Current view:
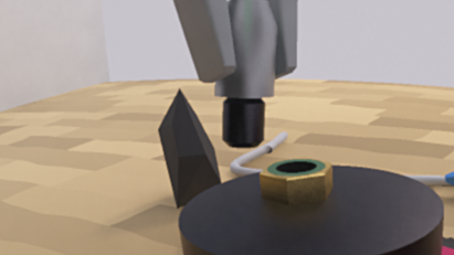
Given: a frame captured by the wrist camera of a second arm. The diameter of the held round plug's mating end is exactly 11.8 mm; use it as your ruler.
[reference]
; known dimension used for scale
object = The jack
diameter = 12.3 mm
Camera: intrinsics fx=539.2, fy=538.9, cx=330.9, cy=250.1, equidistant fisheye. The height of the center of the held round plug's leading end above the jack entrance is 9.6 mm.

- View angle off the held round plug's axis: 80.6°
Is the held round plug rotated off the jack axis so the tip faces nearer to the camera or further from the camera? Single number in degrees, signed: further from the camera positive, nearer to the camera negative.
-5.0
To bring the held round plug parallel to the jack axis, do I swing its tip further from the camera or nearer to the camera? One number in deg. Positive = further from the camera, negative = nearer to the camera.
5.0
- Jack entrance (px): (296, 167)
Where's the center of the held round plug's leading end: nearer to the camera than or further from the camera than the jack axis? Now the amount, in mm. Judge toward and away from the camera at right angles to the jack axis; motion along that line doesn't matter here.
7.2 mm nearer
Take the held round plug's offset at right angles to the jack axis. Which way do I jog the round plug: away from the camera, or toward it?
away
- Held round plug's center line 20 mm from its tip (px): (245, 74)
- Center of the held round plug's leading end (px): (243, 146)
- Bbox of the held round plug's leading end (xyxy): [228, 143, 257, 148]
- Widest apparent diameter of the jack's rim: 41 px
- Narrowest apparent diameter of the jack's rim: 12 px
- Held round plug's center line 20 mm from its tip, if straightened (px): (237, 74)
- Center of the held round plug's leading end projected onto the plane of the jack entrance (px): (246, 178)
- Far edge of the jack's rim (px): (295, 161)
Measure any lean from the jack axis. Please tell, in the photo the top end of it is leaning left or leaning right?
right
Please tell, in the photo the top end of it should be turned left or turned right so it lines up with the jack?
left
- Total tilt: 7.8°
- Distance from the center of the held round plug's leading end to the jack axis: 16.4 mm
